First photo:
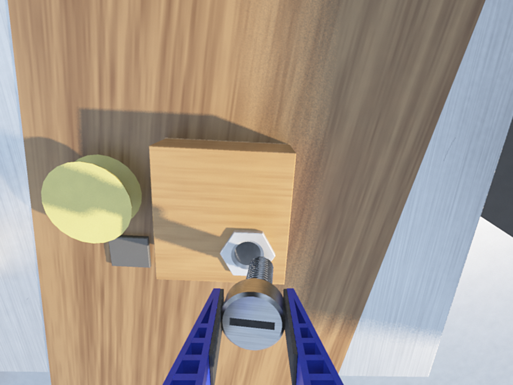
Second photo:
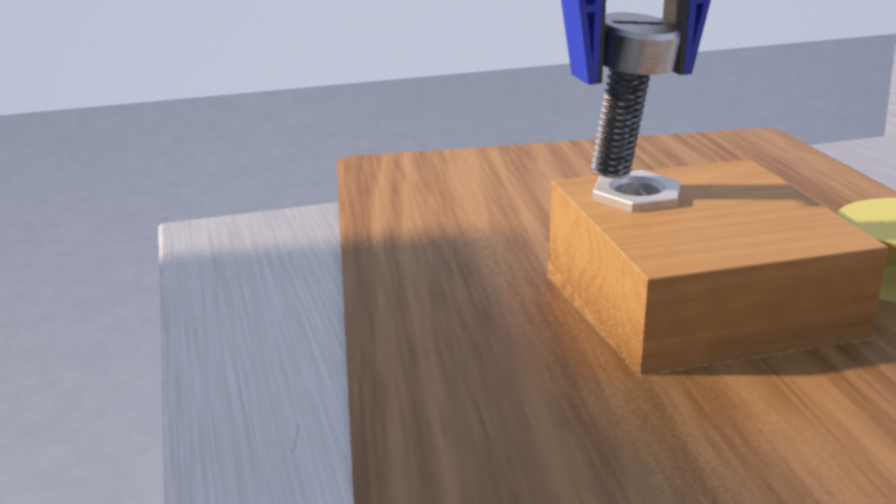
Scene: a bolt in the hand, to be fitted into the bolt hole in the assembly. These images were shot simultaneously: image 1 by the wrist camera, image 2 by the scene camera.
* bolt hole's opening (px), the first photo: (247, 255)
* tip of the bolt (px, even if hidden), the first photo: (261, 267)
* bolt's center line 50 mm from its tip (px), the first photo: (253, 313)
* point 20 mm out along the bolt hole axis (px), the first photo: (246, 271)
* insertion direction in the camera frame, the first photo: [0.00, -0.30, 0.95]
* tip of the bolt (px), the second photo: (610, 171)
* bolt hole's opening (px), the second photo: (637, 185)
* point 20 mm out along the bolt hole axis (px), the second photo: (640, 135)
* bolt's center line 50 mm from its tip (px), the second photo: (635, 44)
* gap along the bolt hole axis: 4.9 mm
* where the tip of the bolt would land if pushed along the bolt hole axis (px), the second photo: (609, 183)
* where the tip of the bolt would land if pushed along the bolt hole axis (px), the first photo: (261, 263)

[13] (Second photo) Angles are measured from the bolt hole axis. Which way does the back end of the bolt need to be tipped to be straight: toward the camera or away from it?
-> The back end needs to be tipped away from the camera.

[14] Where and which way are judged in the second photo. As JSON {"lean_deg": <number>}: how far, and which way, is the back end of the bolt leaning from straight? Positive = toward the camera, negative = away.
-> {"lean_deg": 2}

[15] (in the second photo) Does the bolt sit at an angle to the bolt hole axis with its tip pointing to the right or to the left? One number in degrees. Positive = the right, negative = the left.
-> -7

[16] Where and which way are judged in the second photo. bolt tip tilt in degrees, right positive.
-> -7

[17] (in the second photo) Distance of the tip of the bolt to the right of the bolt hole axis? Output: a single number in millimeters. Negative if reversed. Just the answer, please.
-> -10.6

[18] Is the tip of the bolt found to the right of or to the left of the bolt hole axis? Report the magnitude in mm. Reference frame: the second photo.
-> left, 10.6 mm
